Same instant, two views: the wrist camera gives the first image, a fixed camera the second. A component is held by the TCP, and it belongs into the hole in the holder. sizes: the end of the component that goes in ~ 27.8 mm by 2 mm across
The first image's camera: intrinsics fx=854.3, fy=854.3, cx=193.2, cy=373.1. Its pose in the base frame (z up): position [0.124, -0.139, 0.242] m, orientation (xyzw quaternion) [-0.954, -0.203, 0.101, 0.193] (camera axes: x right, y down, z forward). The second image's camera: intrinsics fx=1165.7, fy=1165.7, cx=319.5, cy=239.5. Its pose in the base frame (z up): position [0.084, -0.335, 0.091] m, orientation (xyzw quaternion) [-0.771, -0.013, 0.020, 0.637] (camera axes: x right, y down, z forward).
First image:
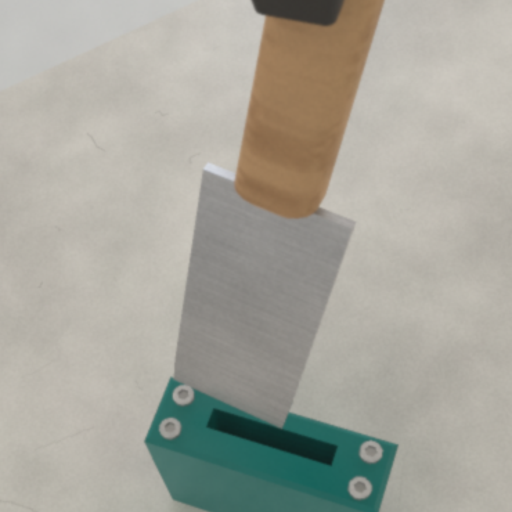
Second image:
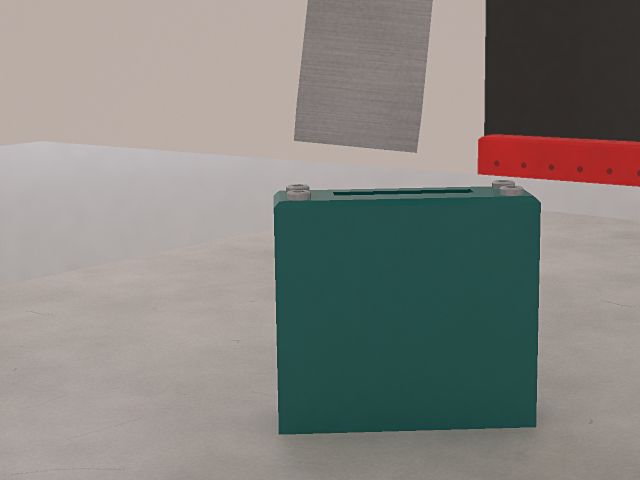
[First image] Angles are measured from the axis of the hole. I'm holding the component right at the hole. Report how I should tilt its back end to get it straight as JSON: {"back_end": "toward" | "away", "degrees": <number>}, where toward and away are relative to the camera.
{"back_end": "toward", "degrees": 11.1}
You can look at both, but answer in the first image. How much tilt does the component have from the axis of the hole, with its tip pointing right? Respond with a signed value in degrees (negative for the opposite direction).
-14.0
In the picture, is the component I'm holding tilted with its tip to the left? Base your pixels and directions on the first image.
Yes
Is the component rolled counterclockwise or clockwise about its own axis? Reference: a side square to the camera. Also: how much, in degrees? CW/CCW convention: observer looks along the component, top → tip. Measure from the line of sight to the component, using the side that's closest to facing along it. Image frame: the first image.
12.9° clockwise
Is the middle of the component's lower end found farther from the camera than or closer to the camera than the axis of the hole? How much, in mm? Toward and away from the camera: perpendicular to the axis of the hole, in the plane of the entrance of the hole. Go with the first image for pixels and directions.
6.0 mm farther
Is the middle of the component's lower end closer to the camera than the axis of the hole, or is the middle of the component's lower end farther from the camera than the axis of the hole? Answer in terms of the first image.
farther
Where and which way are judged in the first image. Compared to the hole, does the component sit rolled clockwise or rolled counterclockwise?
clockwise
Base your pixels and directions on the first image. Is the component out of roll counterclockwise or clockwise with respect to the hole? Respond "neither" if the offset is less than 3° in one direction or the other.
clockwise
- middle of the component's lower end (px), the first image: (227, 401)
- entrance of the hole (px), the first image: (271, 436)
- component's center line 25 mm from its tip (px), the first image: (245, 332)
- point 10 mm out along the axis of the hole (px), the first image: (269, 421)
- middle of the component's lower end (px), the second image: (355, 146)
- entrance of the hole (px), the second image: (403, 192)
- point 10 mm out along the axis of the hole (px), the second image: (403, 147)
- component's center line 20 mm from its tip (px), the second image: (364, 58)
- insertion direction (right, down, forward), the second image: [0.01, 0.98, 0.19]
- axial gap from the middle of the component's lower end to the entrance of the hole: 10.3 mm
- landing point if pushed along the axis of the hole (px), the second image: (355, 192)
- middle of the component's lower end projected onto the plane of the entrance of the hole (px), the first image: (231, 418)
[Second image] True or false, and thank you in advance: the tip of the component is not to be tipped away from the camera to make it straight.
False
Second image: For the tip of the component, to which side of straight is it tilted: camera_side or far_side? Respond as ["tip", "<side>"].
["tip", "camera_side"]
